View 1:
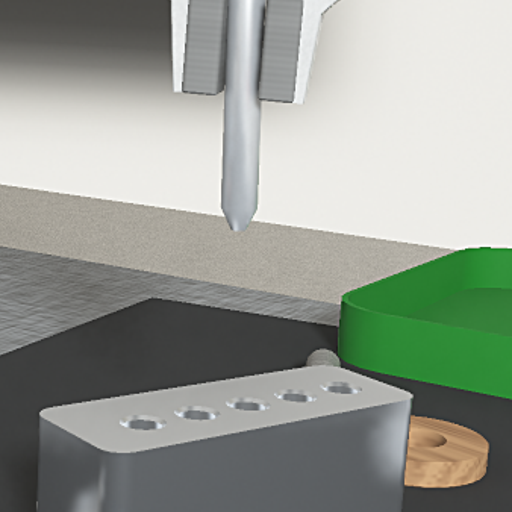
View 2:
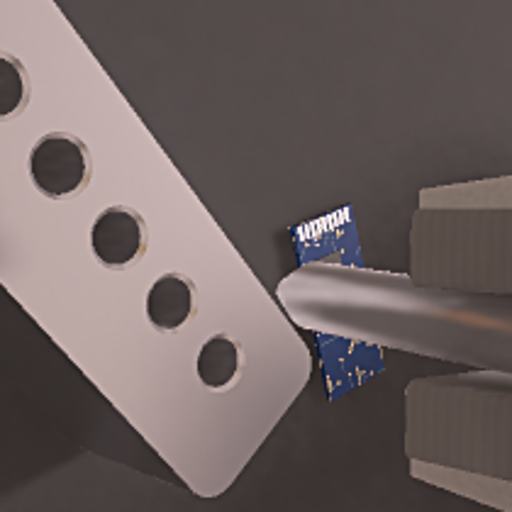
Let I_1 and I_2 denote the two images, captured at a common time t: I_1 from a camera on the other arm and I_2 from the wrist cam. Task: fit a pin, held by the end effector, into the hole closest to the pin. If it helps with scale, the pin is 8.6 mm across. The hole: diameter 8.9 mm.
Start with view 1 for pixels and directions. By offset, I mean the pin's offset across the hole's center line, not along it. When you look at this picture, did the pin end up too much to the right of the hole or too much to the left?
left

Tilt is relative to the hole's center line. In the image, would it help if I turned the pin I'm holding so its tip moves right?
No

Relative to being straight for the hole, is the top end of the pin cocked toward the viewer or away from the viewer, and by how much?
Away from the viewer, 2°

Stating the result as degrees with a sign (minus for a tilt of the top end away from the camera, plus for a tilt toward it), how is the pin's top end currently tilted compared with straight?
-2°

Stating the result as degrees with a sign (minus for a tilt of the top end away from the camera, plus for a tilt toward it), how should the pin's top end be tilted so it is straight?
+2°
